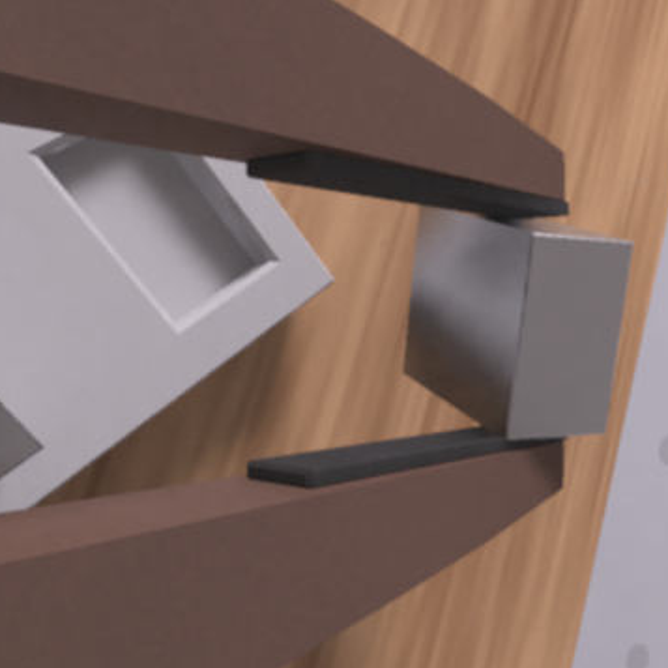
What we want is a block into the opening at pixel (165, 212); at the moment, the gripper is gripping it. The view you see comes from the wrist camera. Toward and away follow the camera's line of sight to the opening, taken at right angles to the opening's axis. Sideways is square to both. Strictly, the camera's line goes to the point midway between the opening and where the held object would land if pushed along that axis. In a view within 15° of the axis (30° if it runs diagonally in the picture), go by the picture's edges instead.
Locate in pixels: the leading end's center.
(456, 290)

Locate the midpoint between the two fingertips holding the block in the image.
(541, 320)

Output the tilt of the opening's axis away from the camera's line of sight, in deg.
18

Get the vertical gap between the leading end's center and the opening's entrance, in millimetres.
14.3

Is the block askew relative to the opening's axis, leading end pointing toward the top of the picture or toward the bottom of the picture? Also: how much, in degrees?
14° up

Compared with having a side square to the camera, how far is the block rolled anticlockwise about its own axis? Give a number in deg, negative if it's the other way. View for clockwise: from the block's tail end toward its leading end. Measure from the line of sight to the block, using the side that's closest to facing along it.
19

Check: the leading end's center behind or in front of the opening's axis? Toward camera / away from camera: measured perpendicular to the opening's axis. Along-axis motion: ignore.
Behind

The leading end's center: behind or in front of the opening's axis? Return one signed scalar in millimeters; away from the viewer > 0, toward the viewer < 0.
31.2

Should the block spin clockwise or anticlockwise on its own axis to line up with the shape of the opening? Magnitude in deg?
37° anticlockwise

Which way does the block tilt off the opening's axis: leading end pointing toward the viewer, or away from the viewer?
Away
